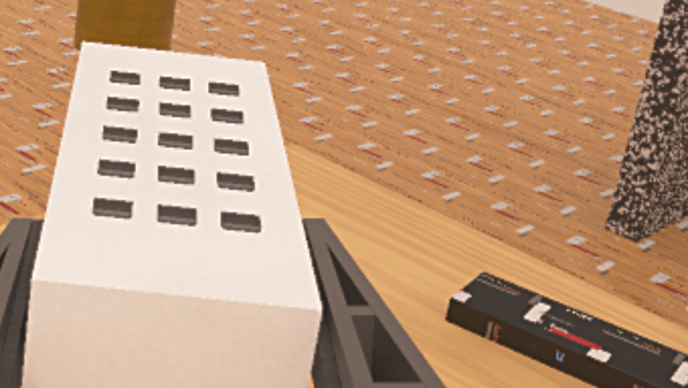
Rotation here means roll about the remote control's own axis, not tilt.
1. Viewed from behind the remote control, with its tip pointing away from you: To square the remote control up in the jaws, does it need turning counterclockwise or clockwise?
Counterclockwise
